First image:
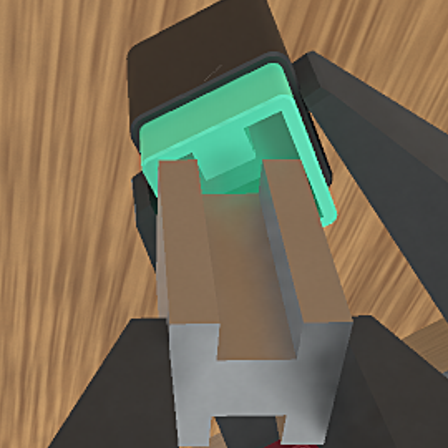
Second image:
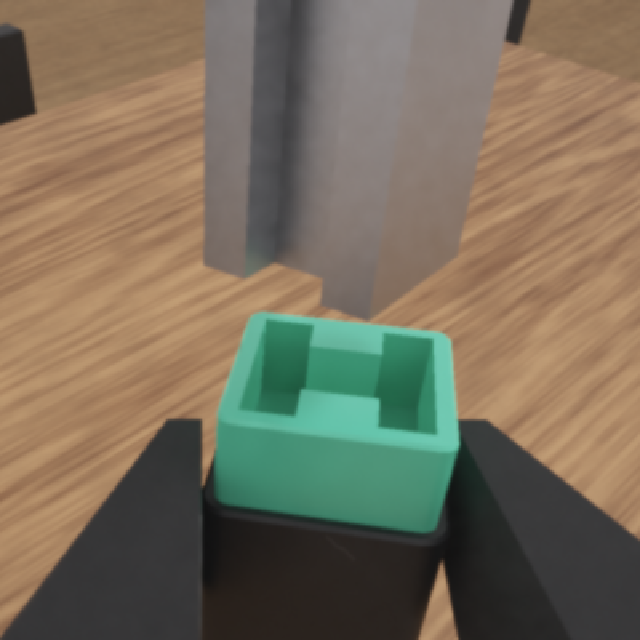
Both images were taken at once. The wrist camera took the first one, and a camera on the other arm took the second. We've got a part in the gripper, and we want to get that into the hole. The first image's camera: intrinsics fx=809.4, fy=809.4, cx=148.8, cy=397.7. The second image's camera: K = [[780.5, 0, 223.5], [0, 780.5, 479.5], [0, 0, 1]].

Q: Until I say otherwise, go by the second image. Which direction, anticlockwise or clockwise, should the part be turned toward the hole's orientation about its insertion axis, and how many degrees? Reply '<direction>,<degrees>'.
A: anticlockwise,27
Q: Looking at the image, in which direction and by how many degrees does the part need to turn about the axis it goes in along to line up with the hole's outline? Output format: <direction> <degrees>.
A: counterclockwise 27
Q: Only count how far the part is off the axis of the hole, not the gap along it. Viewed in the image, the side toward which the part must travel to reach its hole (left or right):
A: Right
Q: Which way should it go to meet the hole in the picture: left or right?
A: Right
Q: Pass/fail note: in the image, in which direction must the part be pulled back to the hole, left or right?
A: Right
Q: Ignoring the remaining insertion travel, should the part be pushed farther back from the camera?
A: No.
